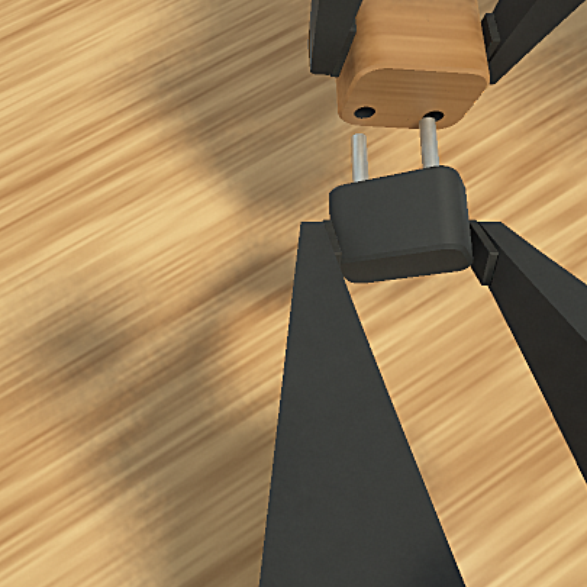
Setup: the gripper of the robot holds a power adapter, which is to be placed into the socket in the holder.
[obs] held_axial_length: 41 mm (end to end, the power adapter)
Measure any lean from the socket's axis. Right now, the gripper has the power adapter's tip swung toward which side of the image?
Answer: Right

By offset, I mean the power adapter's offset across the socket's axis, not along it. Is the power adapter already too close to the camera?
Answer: No

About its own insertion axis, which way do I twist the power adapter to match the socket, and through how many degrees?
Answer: Clockwise, through 34.7 degrees.

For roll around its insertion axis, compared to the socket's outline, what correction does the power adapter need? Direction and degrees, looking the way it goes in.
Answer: Clockwise 34.7°

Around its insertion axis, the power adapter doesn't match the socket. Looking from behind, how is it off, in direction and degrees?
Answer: Counter-clockwise by 34.7°

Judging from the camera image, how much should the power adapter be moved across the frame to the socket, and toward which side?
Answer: 2 mm toward the right

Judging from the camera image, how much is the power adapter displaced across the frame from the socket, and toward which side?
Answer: 2 mm toward the left

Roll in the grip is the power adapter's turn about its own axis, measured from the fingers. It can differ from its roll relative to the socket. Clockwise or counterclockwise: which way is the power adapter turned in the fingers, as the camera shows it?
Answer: counterclockwise

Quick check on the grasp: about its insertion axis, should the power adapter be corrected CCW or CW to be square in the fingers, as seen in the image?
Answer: CW

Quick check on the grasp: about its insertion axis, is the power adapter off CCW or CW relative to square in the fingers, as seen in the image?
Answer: CCW
